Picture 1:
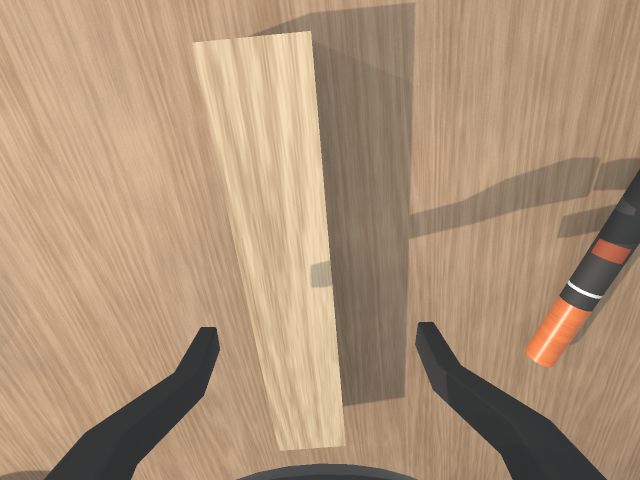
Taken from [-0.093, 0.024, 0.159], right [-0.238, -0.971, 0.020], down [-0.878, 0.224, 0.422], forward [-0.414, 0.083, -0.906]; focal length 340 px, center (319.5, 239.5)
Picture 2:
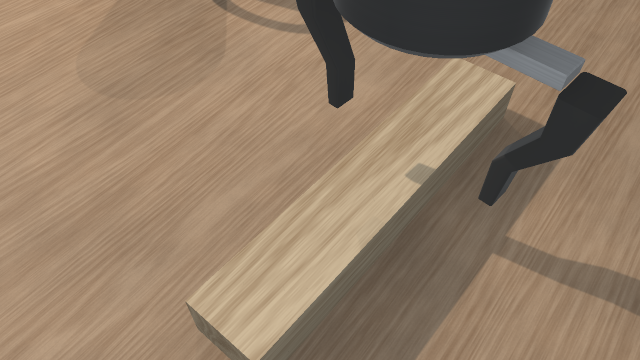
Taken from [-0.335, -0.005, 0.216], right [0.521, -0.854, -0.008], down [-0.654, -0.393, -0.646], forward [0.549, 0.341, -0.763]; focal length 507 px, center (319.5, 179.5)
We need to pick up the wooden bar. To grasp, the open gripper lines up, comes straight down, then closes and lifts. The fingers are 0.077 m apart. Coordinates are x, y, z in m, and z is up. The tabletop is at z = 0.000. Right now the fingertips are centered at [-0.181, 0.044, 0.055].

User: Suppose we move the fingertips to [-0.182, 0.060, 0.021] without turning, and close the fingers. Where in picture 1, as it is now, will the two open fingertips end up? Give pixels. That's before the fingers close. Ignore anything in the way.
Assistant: [205, 299] and [364, 295]

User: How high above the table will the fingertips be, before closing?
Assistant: 0.021 m

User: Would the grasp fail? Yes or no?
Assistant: No

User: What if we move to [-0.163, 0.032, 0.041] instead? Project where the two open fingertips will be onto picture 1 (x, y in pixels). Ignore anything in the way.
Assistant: [240, 274] and [432, 270]

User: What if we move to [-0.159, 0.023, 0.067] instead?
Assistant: [247, 300] and [485, 294]

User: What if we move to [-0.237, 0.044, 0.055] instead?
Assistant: [262, 431] and [431, 426]

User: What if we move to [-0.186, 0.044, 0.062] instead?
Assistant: [218, 361] and [423, 356]
